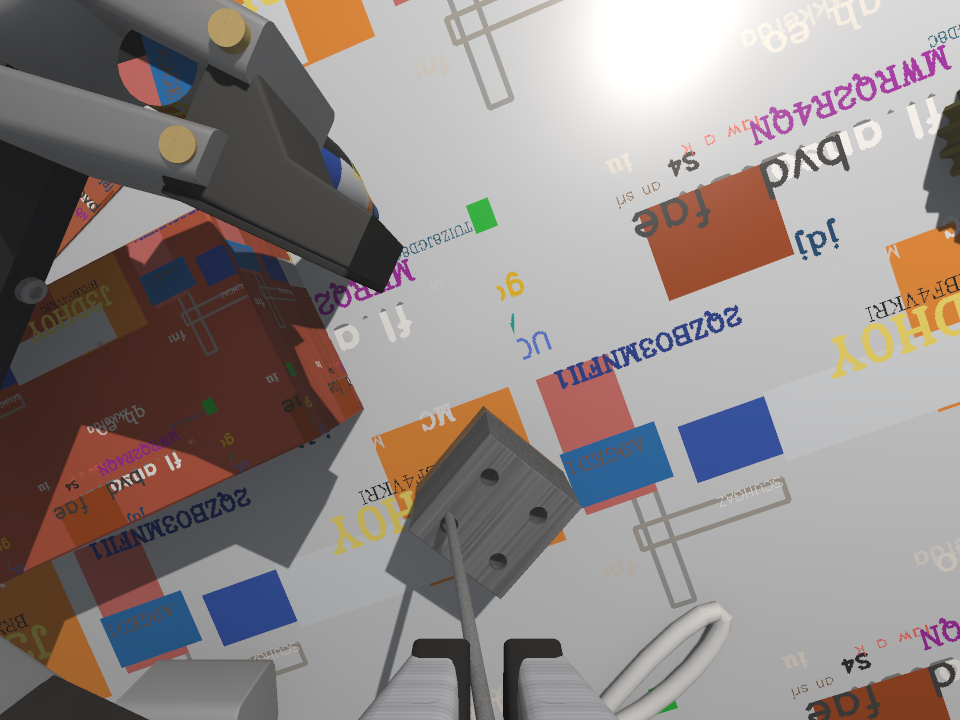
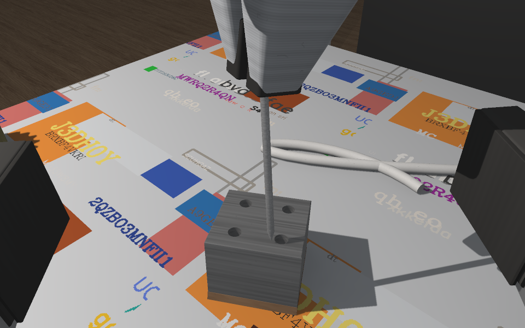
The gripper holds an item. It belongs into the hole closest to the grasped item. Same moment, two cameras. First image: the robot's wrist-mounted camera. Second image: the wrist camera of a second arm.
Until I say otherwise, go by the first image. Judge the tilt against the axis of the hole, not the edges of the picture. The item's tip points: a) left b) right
a
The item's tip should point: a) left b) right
b
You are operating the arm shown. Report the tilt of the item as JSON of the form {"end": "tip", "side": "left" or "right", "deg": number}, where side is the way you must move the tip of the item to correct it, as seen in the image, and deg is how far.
{"end": "tip", "side": "right", "deg": 7}
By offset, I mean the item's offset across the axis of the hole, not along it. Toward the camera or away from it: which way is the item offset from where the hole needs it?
Toward
